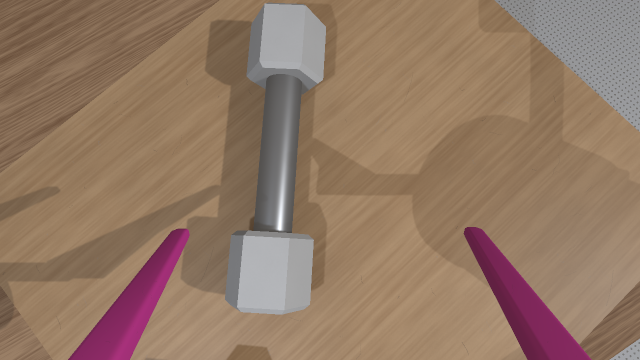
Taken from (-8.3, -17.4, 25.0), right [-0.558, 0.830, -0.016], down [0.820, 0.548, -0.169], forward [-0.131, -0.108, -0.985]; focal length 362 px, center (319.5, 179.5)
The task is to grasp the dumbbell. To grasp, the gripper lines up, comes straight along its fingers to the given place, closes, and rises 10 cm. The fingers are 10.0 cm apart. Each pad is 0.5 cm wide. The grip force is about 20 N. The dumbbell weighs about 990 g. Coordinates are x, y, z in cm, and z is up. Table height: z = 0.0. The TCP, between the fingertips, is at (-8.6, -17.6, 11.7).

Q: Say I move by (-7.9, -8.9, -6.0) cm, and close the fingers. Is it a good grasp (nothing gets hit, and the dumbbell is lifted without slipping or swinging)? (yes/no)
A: no

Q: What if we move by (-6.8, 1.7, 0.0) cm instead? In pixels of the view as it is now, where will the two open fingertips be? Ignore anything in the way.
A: (330, 108) and (592, 106)

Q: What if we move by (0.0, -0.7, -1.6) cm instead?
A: (189, 223) and (433, 222)

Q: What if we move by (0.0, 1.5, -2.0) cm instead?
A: (235, 253) and (477, 252)

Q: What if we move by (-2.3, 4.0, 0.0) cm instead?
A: (314, 242) and (593, 241)

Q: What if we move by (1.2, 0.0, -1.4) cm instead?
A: (184, 257) and (436, 256)

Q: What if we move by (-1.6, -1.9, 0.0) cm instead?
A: (175, 169) and (441, 167)

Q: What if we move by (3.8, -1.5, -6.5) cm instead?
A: (169, 279) and (357, 278)

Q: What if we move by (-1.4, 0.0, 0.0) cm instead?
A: (211, 202) and (482, 200)
